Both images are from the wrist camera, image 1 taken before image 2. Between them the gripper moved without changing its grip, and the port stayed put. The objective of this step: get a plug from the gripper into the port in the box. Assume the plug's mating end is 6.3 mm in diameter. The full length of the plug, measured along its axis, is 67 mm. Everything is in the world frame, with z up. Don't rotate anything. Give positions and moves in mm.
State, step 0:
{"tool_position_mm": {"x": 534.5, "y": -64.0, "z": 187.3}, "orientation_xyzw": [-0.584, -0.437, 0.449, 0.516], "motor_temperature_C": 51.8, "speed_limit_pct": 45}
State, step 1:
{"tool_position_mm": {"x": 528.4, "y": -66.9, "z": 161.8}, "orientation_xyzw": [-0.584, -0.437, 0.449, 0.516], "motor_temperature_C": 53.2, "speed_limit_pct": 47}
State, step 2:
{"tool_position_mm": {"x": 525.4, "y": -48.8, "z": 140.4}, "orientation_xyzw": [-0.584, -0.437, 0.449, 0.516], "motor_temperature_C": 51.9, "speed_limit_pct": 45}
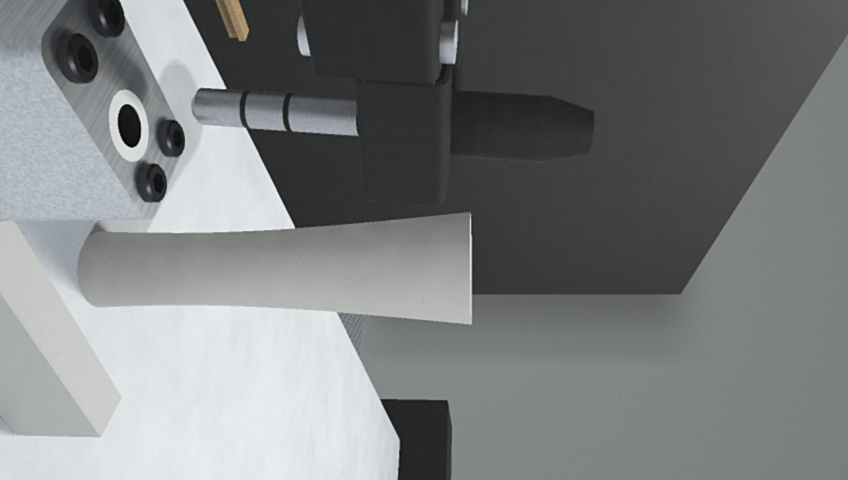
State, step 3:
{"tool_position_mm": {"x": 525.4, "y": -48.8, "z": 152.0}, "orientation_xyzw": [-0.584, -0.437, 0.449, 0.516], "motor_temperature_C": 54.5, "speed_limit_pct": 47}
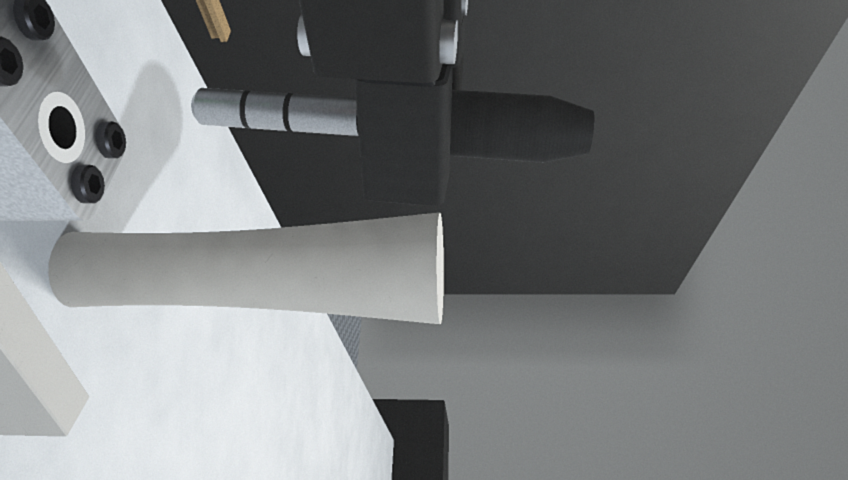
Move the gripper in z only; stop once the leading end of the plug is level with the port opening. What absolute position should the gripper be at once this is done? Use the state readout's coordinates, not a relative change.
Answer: {"x": 525.4, "y": -48.8, "z": 132.4}
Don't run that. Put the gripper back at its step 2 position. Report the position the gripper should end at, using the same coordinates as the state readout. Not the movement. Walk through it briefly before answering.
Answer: Now at {"x": 525.4, "y": -48.8, "z": 152.0}
Move by {"x": 0.0, "y": 0.0, "z": -11.6}
x: 525.4 + 0.0 = 525.4
y: -48.8 + 0.0 = -48.8
z: 152.0 - 11.6 = 140.4
Answer: {"x": 525.4, "y": -48.8, "z": 140.4}
